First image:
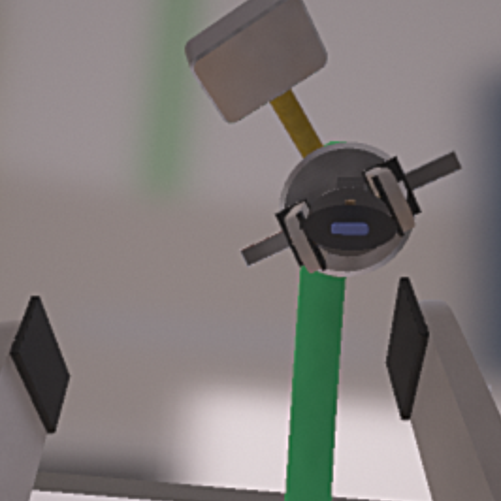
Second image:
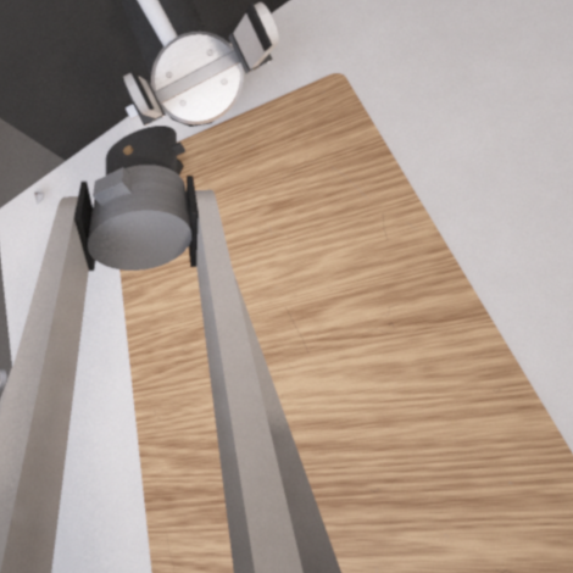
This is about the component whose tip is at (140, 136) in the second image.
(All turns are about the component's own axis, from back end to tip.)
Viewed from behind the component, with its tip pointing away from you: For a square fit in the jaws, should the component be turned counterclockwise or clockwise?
Clockwise
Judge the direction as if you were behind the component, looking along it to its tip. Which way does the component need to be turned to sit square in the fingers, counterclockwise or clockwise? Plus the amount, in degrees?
Clockwise, 27 degrees
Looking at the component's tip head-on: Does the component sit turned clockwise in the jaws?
Yes
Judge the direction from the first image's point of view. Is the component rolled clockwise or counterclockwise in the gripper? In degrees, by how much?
Clockwise, 27 degrees
